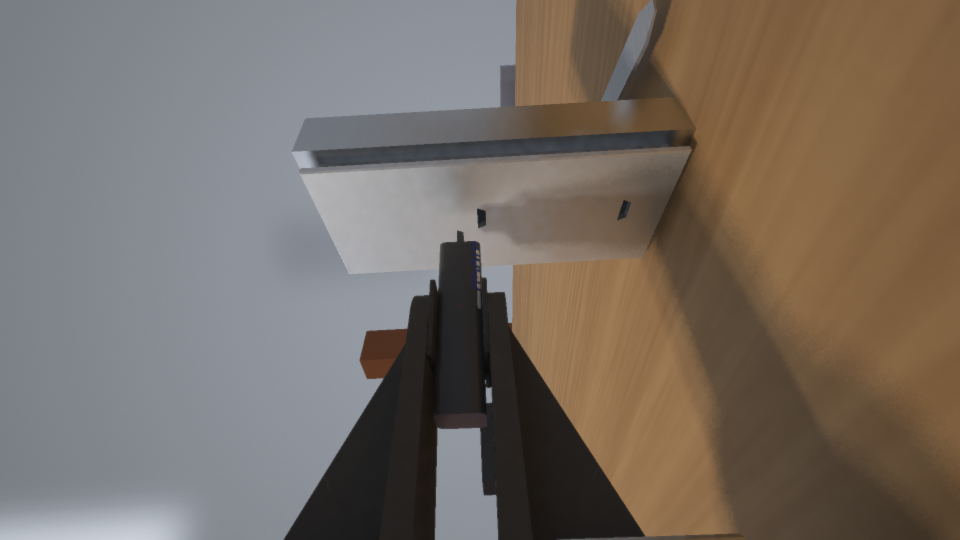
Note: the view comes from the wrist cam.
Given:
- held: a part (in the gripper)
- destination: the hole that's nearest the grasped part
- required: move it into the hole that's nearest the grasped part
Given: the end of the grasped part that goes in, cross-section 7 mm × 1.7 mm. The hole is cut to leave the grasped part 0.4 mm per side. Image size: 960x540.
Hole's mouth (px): [481, 218]
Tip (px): [461, 238]
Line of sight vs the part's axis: 49.6°
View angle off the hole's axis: 44.9°
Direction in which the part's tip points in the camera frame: [-0.03, -0.81, 0.58]
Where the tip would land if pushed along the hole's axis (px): [460, 220]
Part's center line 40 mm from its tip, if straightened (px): [463, 373]

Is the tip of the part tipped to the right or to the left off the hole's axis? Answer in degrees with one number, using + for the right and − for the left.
0.9

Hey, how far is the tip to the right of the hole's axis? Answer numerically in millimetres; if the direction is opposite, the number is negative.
-6

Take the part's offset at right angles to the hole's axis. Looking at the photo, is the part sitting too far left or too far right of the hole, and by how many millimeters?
Too far left, 6 mm

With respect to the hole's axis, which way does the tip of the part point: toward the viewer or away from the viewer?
Toward

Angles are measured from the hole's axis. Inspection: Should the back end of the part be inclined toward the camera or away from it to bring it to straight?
The back end should be inclined 1.9° toward the camera.
